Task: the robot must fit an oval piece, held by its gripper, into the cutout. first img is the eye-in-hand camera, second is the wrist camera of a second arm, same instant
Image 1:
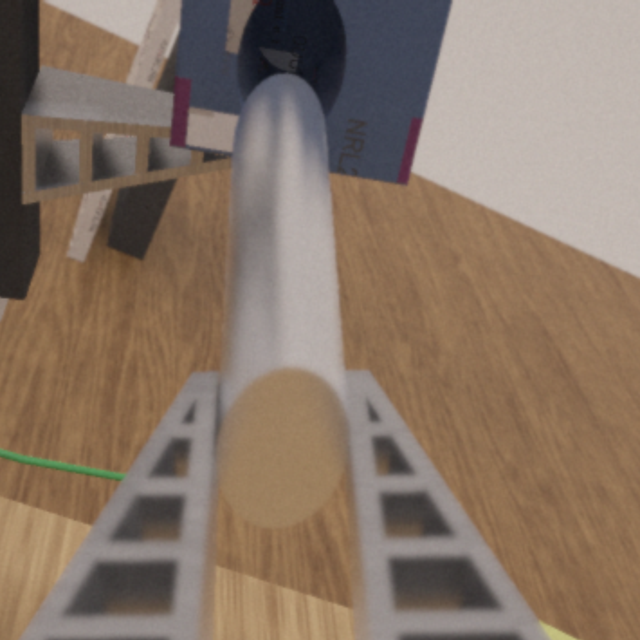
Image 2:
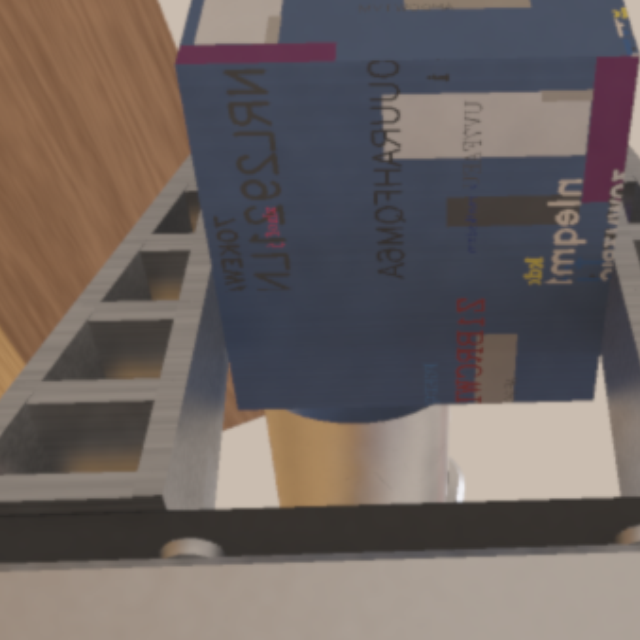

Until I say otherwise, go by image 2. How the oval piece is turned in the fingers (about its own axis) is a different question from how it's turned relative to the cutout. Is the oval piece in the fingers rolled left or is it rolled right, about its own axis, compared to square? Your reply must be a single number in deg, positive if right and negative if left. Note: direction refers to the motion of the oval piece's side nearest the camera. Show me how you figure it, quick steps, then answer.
Across its tip, its midline runs from (261, 376) to (450, 376)
Square in the fingers, that would run from (263, 366) to (449, 386)
So it's rolled about 7° right
So: 7
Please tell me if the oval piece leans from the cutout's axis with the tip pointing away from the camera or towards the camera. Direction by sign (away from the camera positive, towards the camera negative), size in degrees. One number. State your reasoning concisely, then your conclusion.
Tip at (356, 376)
30 mm back along its center line: (362, 497)
If it were straight, that would be at (365, 507)
The difference has a component of 10.4 px away from the camera
At about 5.58 px/mm, that's 10.4 / 5.58 = 1.9 mm
Its tail end leans asin(1.9 / 30) = 4° that way, so its tip points towards the camera
So: -4
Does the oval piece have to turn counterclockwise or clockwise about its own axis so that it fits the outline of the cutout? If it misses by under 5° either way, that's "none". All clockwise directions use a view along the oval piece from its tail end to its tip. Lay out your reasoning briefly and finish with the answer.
Across its tip, its midline runs from (261, 376) to (450, 376)
Matched to the cutout, that would run from (261, 378) to (449, 375)
So it's rolled about 1° counterclockwise
So: none
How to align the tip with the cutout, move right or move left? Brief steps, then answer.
Tip at (356, 376), cutout at (407, 285)
Gap along the axis ≈ 16.7 mm
Pushed straight in, it lands at (349, 287)
Its miss has a component of 58.6 px left
Scale that way ≈ 8.06 px/mm
Offset = 58.6 / 8.06 = 7.3 mm
So: right
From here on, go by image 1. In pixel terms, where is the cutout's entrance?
(291, 65)
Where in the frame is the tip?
(278, 148)
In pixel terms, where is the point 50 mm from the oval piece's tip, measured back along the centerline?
(280, 329)
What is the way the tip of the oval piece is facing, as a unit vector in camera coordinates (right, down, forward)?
[-0.03, -0.68, 0.73]
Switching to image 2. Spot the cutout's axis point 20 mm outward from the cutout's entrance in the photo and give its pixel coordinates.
(410, 390)
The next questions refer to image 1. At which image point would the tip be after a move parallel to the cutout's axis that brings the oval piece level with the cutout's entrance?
(283, 105)
